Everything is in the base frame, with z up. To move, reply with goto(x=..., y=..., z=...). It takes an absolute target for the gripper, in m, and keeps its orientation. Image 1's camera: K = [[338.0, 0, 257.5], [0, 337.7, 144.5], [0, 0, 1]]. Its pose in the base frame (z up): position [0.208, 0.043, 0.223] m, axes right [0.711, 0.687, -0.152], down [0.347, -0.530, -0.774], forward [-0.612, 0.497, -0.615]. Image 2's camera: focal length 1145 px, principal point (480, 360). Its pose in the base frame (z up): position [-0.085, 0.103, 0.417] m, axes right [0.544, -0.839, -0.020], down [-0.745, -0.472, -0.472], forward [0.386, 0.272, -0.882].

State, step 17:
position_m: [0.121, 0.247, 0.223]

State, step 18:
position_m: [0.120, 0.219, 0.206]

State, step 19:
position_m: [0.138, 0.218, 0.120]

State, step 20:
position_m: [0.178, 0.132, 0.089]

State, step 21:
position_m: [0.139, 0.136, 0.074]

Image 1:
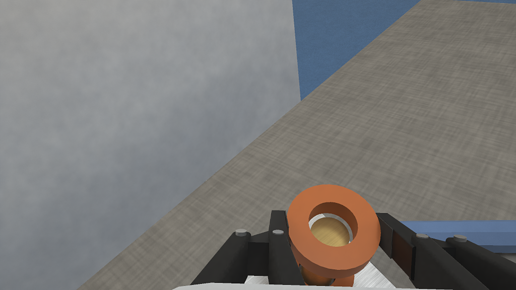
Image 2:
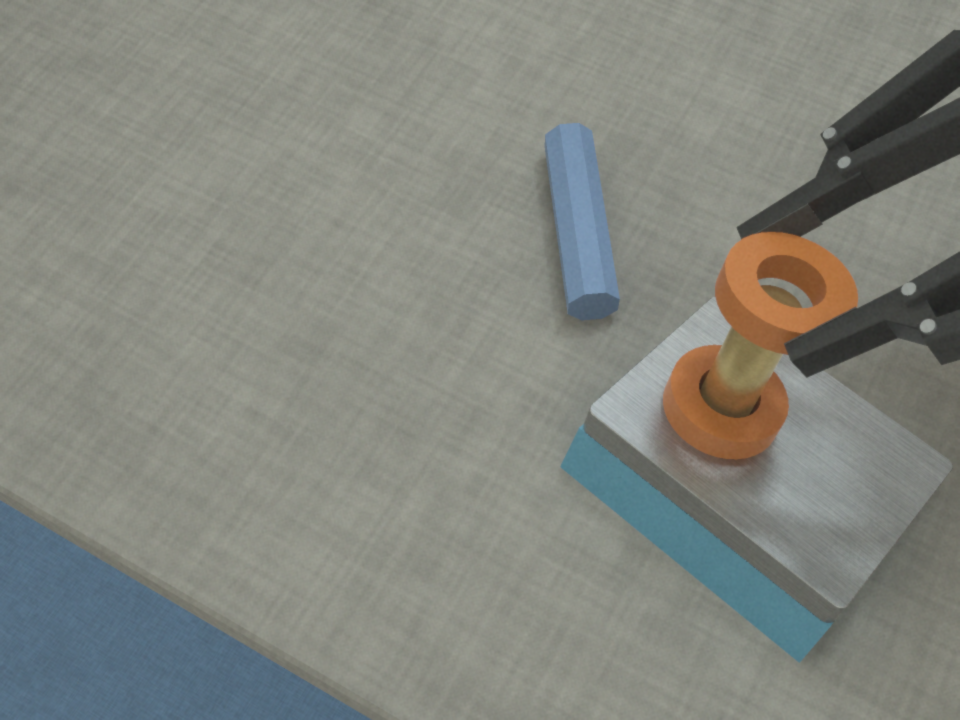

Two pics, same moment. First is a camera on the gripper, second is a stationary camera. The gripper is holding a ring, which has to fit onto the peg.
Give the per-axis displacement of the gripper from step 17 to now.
[0.018, -0.111, -0.149]

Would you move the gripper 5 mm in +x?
goto(x=0.144, y=0.136, z=0.074)
